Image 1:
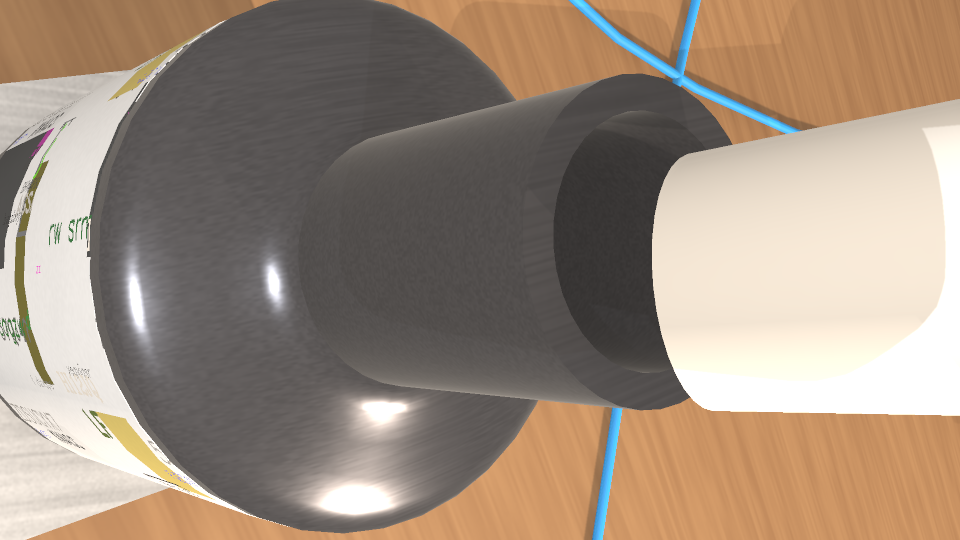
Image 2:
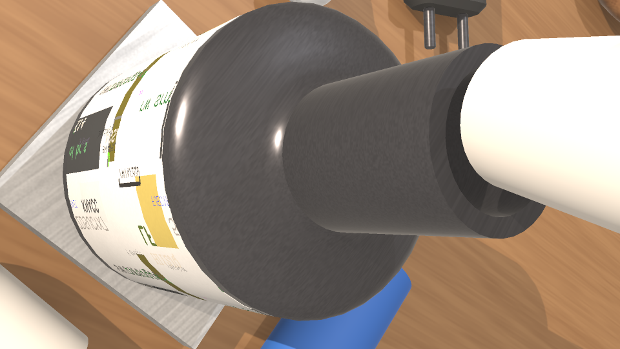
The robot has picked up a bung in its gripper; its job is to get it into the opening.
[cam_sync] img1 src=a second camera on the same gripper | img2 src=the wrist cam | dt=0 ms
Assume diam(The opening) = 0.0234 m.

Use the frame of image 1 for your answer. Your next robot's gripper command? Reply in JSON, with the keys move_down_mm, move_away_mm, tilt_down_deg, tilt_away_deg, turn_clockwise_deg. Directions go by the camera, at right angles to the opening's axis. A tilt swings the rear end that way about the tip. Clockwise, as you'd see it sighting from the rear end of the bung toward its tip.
{"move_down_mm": -3.7, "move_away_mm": 0.1, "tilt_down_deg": 3, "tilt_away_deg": -18, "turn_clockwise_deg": 0}

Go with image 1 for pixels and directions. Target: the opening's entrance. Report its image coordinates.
(651,241)

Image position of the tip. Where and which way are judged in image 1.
(708,281)

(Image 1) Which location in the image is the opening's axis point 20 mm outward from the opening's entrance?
(851,226)

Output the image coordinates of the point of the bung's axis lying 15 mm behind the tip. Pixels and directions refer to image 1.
(894,264)

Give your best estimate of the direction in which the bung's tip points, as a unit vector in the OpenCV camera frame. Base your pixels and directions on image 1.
[-0.82, 0.09, 0.57]

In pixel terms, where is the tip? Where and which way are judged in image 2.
(523,116)

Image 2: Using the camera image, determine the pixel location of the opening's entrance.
(499,140)

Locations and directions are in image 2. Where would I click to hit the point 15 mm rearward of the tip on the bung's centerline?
(604,129)

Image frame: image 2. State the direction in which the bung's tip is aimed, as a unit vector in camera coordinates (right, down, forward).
[-0.38, -0.19, 0.90]

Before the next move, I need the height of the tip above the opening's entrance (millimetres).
6 mm

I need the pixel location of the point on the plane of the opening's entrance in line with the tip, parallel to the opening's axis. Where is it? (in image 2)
(488,120)

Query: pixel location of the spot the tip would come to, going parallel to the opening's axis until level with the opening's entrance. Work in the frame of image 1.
(652,282)

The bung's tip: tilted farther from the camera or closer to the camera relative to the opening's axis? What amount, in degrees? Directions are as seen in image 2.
Farther, 14°
